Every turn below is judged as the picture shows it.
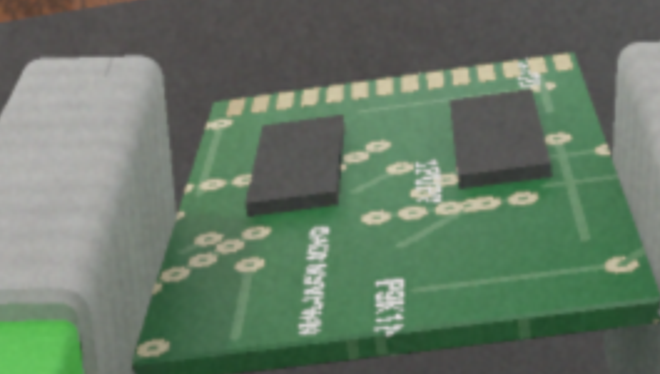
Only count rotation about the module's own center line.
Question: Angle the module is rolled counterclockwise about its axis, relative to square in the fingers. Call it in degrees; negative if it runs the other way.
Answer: +7
